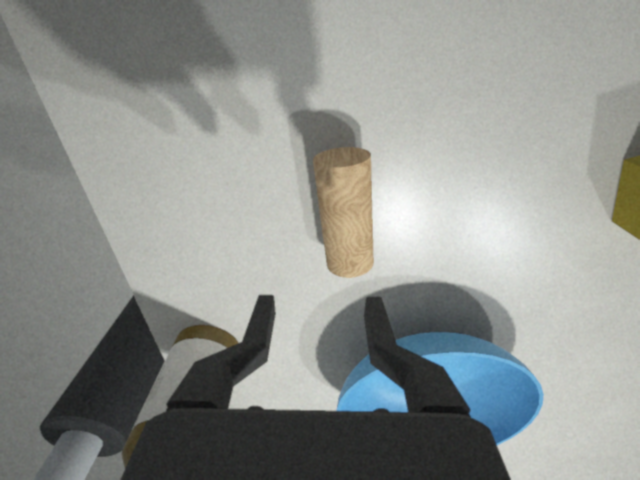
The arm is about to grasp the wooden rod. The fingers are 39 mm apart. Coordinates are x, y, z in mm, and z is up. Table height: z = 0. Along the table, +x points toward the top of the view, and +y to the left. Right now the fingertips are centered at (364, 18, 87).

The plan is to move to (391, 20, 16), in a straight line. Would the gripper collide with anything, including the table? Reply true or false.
true
